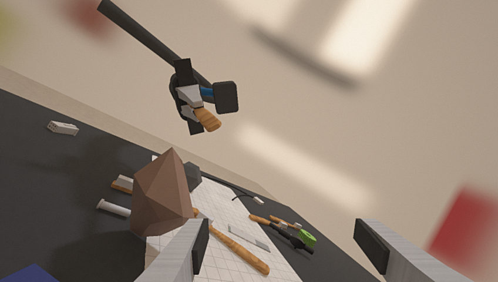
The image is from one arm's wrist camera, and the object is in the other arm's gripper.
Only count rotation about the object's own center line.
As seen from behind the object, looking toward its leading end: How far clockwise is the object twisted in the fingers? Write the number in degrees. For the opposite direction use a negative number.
+17

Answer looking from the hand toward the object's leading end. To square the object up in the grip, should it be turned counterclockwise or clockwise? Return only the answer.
Counterclockwise

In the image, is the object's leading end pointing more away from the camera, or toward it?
Toward
